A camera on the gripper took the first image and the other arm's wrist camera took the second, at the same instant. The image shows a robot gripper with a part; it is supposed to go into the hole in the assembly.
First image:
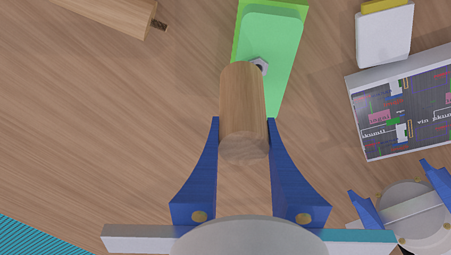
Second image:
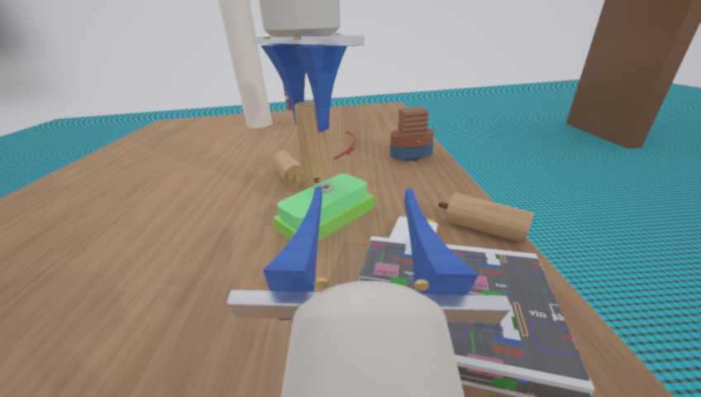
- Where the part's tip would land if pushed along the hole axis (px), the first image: x=240, y=68
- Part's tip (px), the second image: x=317, y=181
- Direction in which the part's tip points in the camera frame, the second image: [0.03, 0.85, 0.53]
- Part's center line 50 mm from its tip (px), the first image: x=242, y=117

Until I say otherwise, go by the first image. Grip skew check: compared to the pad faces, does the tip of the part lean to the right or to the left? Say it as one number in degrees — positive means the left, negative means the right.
0
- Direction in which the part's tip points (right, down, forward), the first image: [0.02, -0.68, 0.74]
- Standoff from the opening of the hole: 1.8 mm
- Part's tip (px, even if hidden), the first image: x=240, y=69

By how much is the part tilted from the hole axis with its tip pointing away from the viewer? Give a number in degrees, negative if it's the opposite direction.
0
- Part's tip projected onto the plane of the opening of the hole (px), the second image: x=317, y=183
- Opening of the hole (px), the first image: x=257, y=69
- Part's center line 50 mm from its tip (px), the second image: x=312, y=132
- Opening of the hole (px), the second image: x=325, y=186
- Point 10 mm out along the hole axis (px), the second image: x=324, y=177
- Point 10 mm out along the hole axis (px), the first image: x=257, y=77

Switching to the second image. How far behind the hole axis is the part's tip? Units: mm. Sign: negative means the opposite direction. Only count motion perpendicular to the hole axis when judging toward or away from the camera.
8.3

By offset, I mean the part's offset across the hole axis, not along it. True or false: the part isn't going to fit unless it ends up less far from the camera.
True
